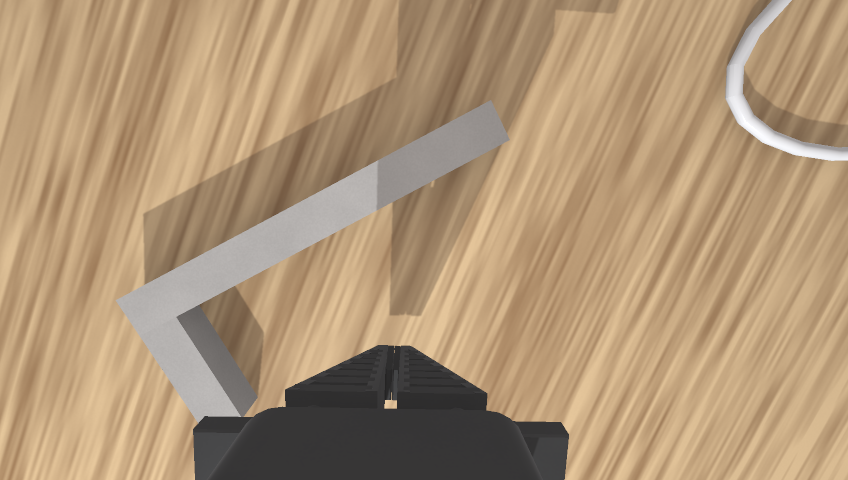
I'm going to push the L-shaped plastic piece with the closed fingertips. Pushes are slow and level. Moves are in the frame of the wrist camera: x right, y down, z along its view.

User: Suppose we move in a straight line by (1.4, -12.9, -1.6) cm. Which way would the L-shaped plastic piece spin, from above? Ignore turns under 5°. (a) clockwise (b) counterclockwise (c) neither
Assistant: b
